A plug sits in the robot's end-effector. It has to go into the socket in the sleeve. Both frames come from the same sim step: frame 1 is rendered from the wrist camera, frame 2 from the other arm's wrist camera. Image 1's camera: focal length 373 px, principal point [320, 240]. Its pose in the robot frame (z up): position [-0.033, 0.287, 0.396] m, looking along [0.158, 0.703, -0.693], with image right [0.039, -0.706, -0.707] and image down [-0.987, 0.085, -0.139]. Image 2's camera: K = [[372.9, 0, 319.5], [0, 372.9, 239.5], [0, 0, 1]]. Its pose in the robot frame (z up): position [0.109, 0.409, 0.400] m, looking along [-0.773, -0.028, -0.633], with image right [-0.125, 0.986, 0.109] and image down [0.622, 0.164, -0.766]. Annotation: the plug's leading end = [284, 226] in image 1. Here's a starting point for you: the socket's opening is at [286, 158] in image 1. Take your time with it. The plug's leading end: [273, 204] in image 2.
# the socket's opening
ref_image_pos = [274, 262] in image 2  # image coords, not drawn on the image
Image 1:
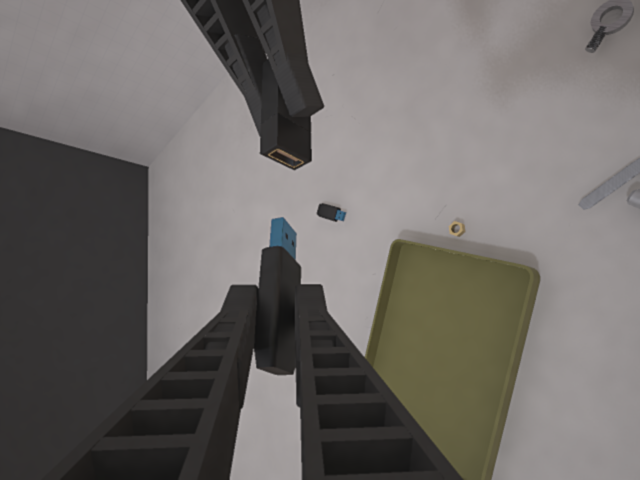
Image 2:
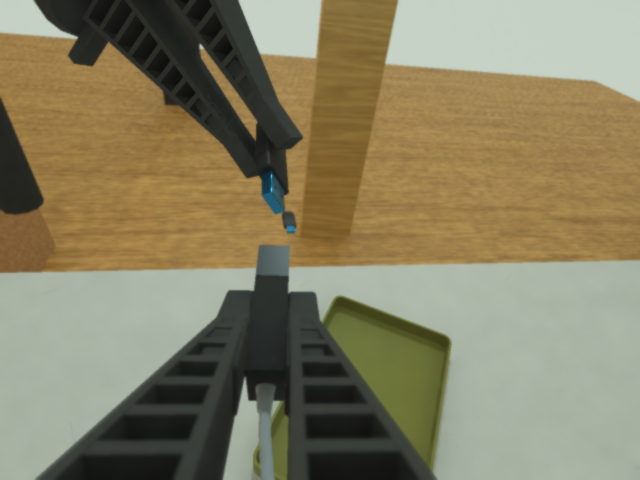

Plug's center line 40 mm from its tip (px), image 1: [277, 345]
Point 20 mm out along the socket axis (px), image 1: [285, 207]
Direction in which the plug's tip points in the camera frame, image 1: [0.01, -0.88, 0.47]
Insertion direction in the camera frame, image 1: [-0.02, -0.94, 0.33]
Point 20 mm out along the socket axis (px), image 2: [277, 222]
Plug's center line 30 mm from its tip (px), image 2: [271, 153]
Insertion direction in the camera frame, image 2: [0.03, 0.70, -0.71]
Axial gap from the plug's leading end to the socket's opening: 28 mm
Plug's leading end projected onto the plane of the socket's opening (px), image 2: [269, 257]
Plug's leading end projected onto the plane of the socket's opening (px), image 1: [285, 154]
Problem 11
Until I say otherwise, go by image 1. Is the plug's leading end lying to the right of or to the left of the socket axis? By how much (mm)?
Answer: 0 mm
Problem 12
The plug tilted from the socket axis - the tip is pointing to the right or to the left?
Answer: Right
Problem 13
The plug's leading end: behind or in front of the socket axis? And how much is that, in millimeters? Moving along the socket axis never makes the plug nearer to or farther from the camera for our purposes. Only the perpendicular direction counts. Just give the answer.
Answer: In front, 3 mm
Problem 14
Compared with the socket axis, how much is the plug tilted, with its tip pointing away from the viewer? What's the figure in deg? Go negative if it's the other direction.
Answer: 8
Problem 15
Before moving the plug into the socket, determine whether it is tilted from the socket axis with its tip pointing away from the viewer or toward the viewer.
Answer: Away
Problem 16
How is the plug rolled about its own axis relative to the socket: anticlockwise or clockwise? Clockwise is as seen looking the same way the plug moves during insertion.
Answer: Clockwise
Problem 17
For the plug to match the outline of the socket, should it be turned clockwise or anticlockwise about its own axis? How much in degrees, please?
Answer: Anticlockwise, 25°
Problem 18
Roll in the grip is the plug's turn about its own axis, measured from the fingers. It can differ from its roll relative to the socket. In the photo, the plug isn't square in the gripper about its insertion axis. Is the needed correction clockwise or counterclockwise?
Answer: Clockwise
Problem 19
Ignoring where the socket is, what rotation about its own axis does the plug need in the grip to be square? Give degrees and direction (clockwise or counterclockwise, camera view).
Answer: 22° clockwise
